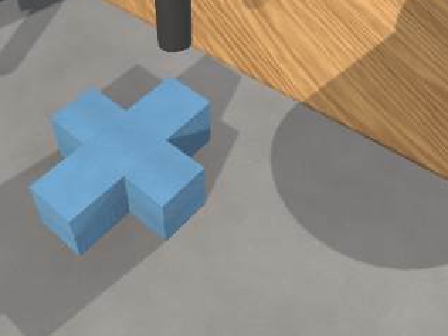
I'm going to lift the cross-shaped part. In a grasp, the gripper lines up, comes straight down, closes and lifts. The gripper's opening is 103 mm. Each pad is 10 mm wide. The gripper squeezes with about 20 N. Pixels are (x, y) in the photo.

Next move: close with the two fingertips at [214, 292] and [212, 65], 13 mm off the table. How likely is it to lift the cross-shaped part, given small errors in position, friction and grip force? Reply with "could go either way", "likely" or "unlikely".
unlikely
